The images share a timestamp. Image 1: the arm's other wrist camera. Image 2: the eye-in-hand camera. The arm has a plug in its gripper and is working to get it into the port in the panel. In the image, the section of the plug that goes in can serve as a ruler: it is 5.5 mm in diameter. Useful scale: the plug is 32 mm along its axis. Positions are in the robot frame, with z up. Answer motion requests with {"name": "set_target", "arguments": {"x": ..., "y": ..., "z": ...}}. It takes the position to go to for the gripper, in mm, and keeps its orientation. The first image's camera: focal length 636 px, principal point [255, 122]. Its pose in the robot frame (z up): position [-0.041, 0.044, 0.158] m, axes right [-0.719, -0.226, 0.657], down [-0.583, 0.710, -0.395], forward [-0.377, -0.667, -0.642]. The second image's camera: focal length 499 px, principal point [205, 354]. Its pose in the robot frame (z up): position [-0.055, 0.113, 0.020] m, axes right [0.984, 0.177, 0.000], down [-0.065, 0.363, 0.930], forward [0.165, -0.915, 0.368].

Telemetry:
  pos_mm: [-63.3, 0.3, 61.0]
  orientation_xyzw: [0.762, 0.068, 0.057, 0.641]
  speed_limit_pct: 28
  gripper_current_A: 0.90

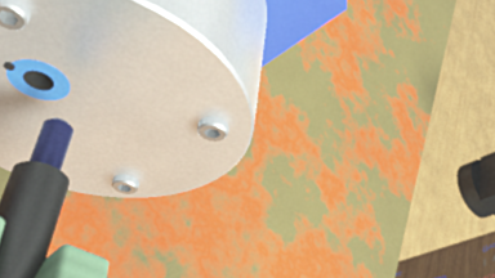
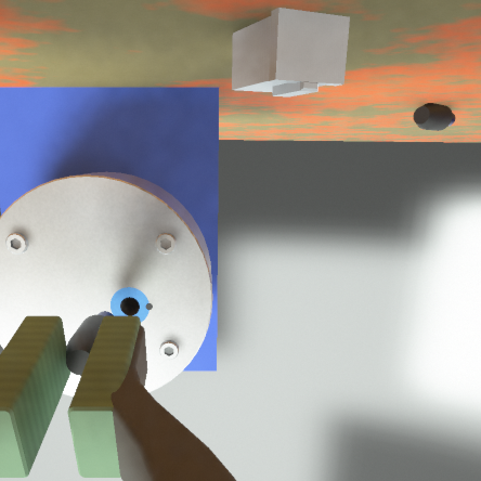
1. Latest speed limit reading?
28%

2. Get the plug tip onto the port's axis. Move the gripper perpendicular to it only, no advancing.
{"name": "set_target", "arguments": {"x": -57.6, "y": 1.3, "z": 59.3}}
